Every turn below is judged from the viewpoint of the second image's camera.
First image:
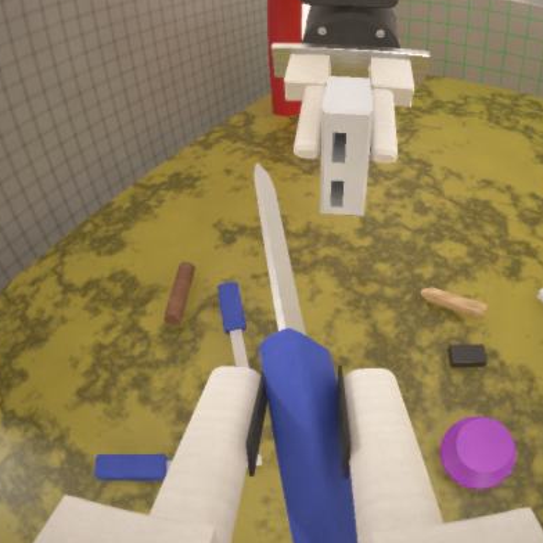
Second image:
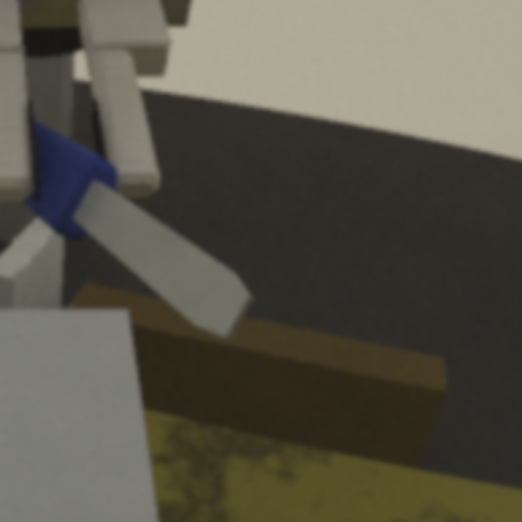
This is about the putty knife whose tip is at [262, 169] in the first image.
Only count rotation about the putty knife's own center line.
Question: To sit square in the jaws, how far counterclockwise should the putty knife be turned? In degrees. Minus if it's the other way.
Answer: 31

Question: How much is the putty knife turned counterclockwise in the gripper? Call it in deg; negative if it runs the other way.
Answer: -31
